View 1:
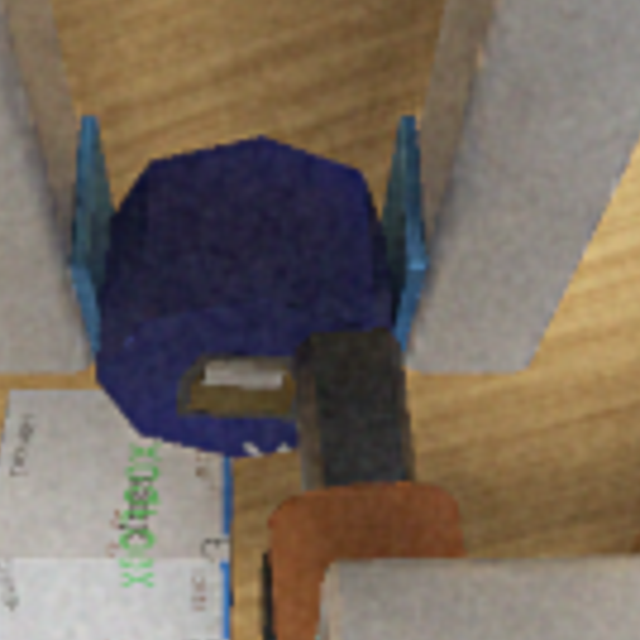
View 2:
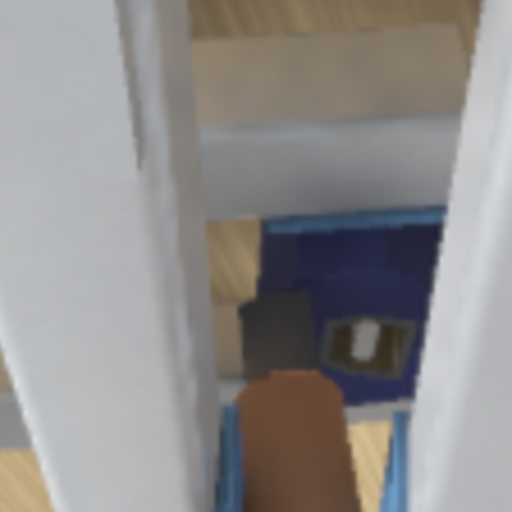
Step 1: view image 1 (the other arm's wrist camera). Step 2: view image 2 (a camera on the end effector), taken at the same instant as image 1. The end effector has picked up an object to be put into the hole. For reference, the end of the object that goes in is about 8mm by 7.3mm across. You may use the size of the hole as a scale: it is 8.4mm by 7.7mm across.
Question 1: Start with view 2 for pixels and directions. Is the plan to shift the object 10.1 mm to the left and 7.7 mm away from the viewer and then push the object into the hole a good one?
Not yet. That move goes the wrong way. Tilt the object's rear end 9° to the left and 3° away from the viewer, pivoting on its tip. Roll it 7° clockwise, as seen from its rear end. Move the object 10.1 mm to the right and 7.7 mm away from the viewer. Then push it straight in.
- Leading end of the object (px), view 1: (346, 348)
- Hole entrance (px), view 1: (243, 387)
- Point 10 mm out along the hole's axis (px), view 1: (244, 498)
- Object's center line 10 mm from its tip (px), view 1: (359, 478)
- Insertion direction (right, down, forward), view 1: [-0.01, -0.84, 0.55]
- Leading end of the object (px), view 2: (273, 318)
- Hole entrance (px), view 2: (365, 346)
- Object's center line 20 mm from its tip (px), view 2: (296, 476)
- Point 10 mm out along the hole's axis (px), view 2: (363, 421)
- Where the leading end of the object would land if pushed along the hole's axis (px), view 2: (274, 297)
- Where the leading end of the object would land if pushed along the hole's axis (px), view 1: (344, 316)
